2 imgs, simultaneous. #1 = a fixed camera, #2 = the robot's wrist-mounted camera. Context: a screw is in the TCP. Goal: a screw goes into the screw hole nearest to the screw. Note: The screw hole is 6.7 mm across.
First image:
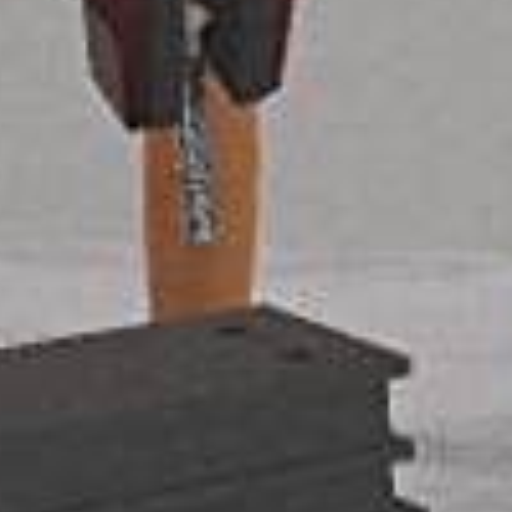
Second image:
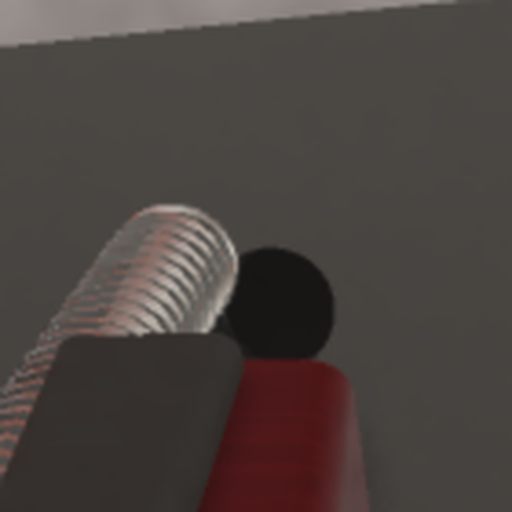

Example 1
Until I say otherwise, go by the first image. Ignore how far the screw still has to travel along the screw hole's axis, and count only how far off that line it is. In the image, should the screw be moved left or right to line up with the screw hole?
Right
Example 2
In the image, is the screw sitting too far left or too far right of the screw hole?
Left
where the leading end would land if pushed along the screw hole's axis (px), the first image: (206, 330)
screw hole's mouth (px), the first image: (230, 330)
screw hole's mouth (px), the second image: (269, 312)
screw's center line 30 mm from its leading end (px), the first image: (188, 88)
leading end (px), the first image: (200, 232)
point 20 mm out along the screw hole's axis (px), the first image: (224, 221)
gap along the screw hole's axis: 0.0177 m
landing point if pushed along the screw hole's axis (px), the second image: (203, 256)
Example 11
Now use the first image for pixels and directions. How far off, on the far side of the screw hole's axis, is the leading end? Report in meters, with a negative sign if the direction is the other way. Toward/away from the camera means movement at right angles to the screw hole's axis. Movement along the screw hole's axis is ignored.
0.0015
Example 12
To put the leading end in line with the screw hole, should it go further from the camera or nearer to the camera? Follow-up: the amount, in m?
nearer, 0.0015 m
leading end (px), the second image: (175, 261)
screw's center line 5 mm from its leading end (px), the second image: (149, 302)
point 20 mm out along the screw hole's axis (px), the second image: (247, 326)
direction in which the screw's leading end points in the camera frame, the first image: [-0.04, 0.80, 0.60]
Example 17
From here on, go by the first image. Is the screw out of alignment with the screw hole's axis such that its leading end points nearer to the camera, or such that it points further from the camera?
further
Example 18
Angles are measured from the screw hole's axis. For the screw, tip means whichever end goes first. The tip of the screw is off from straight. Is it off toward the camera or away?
away
